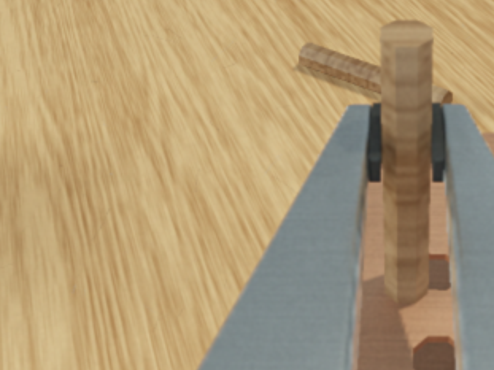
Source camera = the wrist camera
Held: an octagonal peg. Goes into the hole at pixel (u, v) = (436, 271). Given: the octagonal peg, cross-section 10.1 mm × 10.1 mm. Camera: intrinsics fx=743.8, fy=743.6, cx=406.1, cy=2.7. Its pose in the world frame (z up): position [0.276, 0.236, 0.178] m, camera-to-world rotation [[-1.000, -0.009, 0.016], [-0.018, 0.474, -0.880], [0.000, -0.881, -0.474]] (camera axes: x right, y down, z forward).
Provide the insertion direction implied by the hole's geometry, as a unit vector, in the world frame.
[0.00, 0.00, -1.00]
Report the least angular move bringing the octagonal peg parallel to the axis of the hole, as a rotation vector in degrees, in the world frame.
[0, 0, 0]
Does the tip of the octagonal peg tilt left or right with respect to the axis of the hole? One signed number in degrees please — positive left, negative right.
0
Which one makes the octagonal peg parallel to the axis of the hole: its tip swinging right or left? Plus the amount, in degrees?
0 deg
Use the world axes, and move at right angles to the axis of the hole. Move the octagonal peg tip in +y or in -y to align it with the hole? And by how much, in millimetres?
-y, 4.5 mm
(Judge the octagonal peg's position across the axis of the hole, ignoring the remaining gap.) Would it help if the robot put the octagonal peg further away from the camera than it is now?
Yes
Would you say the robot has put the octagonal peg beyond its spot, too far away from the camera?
No
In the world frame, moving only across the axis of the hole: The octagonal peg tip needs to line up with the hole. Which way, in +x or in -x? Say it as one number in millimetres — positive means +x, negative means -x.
-7.2
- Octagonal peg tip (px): [406, 285]
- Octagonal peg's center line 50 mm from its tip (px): [406, 114]
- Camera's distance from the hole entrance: 19.1 cm
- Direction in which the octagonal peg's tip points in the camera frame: [0.00, 0.88, 0.47]
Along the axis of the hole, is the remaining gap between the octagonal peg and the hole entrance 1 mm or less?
Yes
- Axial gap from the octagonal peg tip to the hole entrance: 0.1 mm
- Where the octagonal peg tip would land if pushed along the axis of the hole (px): [406, 286]
